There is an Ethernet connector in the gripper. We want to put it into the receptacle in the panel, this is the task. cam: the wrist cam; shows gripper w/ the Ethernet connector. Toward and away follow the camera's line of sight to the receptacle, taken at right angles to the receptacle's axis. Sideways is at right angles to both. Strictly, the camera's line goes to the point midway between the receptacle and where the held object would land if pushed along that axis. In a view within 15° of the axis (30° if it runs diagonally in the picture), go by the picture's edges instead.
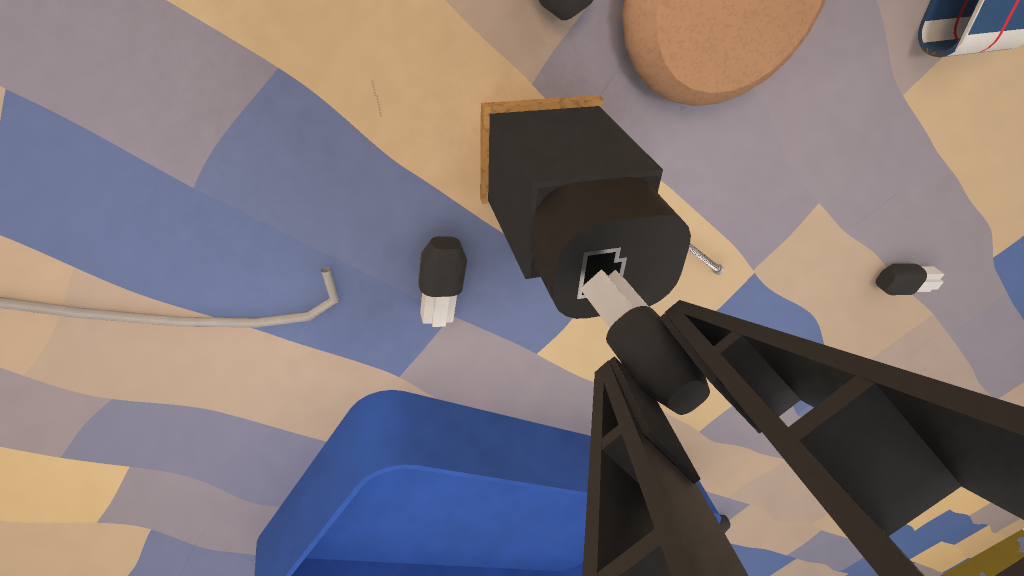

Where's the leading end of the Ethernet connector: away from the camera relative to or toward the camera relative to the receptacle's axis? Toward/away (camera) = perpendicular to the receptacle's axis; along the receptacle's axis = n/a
Toward
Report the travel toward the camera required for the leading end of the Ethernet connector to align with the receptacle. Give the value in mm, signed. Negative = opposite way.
-1.1
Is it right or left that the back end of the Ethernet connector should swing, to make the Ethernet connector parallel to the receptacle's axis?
Left
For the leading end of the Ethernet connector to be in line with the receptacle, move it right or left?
Right
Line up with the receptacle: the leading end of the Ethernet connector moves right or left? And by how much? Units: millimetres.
Right, 1.2 mm
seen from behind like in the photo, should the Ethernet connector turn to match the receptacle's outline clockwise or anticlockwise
clockwise
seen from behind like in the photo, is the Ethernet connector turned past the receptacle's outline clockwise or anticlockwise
anticlockwise
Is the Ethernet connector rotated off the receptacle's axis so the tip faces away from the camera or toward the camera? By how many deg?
Toward, 3 degrees
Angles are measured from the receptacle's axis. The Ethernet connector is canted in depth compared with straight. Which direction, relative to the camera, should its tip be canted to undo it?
Away from the camera
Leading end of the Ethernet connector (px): (602, 289)
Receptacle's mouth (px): (598, 273)
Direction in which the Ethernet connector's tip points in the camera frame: [-0.37, -0.60, 0.71]
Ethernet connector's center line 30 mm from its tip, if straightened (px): (661, 383)
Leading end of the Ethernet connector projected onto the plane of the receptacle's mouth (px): (592, 273)
